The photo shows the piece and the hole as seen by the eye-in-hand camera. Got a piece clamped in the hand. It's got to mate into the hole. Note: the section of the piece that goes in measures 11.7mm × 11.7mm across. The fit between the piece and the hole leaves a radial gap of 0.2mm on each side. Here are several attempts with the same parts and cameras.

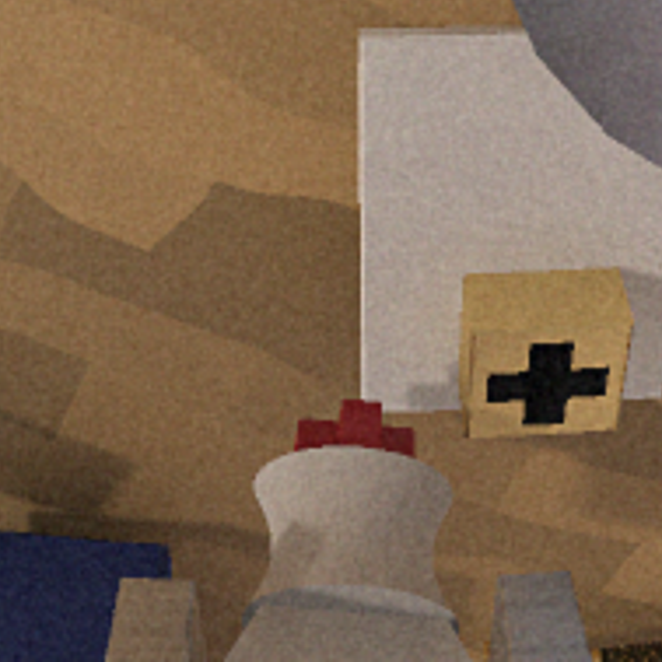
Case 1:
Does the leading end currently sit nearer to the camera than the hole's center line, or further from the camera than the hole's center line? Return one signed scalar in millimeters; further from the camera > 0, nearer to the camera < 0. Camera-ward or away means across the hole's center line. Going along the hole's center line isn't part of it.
3.8
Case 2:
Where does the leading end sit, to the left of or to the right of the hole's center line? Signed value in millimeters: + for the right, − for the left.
-19.8
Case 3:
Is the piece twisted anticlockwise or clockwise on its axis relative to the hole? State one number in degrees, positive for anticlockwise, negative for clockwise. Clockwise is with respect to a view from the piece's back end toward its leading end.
-7
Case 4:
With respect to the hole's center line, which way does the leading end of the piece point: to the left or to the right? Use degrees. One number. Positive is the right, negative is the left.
3
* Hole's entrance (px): [547, 385]

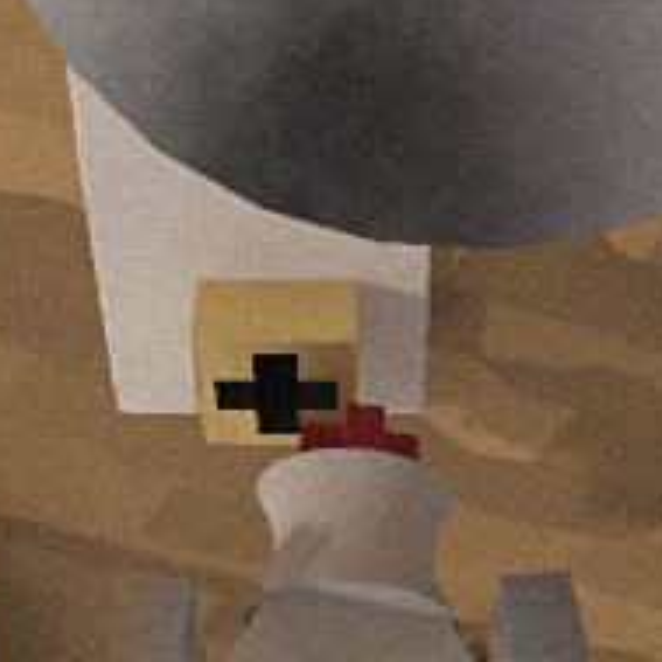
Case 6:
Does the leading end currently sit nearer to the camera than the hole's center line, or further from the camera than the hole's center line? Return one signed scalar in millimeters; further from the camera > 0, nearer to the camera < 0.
6.3
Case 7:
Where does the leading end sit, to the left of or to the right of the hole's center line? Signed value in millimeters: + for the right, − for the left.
8.1
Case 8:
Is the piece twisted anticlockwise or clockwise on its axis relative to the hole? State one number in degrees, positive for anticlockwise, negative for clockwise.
-9
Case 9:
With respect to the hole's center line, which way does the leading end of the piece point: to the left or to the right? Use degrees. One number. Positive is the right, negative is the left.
3
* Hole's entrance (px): [276, 395]

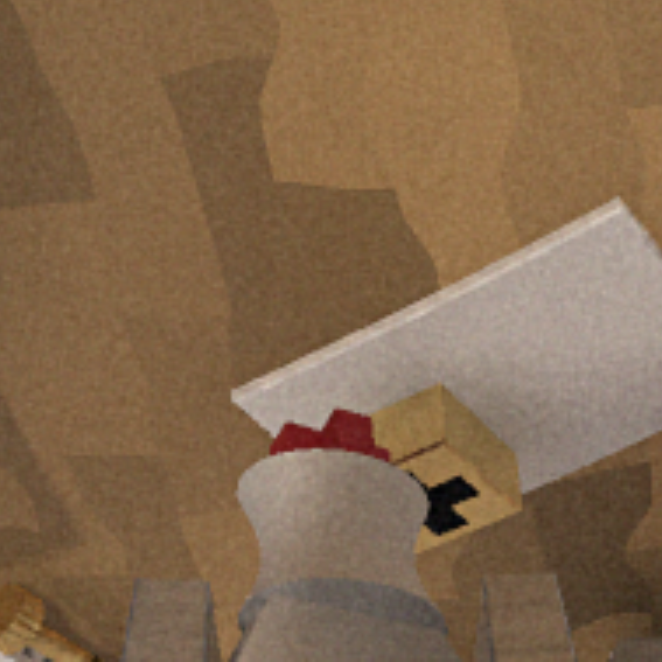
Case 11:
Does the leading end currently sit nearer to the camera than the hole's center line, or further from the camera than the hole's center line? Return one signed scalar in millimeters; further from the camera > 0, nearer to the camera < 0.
-12.9
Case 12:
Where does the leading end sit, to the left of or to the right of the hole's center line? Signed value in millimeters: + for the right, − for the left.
-9.8
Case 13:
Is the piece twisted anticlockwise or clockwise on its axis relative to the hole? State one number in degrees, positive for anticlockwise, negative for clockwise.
29
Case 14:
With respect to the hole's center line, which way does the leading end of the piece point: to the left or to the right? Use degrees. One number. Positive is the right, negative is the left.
-4
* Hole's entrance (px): [423, 504]
